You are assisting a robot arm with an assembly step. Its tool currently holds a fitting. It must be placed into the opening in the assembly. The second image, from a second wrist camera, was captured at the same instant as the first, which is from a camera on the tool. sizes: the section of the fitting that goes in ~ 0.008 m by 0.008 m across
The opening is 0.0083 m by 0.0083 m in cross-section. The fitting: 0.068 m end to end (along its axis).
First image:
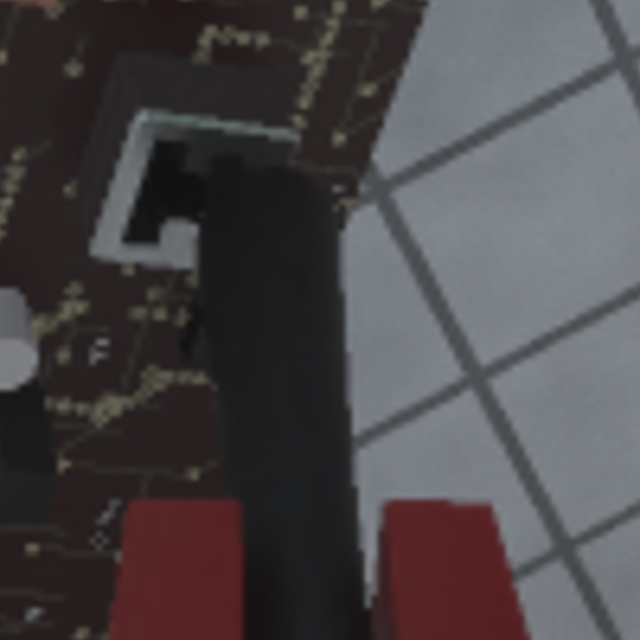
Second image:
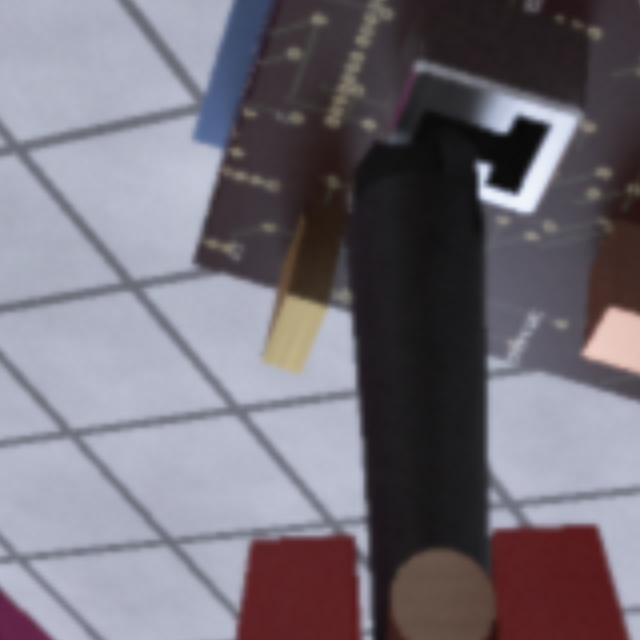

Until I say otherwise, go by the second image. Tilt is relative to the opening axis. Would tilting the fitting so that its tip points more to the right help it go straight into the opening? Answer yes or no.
yes
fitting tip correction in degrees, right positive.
10.4
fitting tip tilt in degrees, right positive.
-10.4
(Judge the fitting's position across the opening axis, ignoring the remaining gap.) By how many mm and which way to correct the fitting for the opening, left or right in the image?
4.2 mm right
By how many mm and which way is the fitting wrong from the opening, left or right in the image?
4.2 mm left
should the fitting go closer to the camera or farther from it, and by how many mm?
closer to the camera, 1.5 mm
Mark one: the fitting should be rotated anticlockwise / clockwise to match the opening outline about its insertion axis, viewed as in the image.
clockwise
